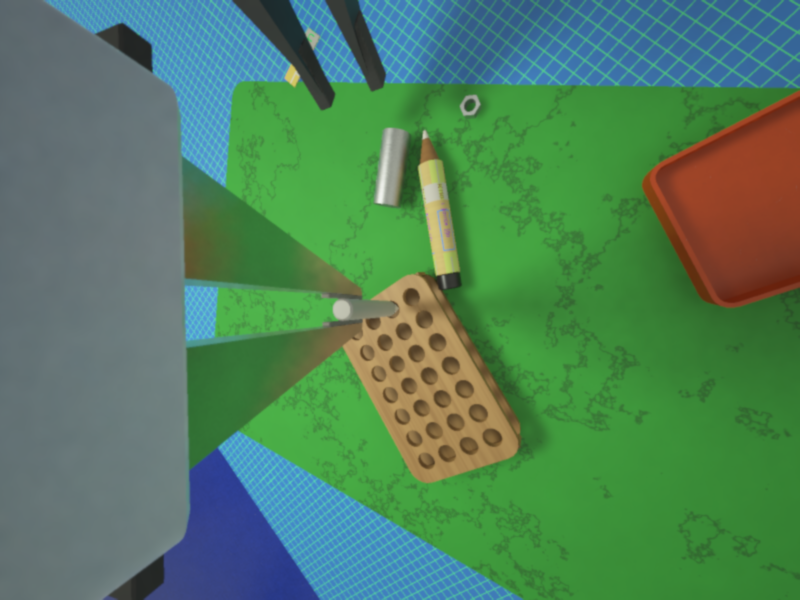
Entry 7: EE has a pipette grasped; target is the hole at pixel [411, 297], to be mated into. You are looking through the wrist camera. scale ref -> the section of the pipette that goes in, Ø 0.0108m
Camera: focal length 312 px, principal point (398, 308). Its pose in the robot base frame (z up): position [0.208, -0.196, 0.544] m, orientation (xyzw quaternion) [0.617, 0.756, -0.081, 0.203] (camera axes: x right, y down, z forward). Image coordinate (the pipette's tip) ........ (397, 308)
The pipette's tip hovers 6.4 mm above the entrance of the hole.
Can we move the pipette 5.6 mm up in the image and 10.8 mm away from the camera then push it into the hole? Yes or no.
No. That move goes the wrong way. Tilt the pipette's rear end 5 deg down in the image and 8 deg away from the camera, pivoting on its leading end. Move the pipette 5.6 mm up in the image and 10.8 mm towards the camera. Then push it straight in.
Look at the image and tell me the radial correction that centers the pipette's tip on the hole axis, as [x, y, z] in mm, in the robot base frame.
[-9.9, 7.1, 0.0]
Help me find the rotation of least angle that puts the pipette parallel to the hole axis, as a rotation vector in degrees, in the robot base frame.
[5, 8, 0]
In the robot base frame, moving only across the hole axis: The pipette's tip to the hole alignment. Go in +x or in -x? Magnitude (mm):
-x, 9.9 mm
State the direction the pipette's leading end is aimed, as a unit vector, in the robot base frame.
[0.14, -0.09, -0.99]
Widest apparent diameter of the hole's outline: 19 px
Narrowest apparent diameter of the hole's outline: 17 px
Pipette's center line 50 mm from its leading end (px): (372, 308)
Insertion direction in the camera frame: [0.41, -0.13, 0.90]
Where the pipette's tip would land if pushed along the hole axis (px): (400, 307)
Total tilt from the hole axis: 10 deg
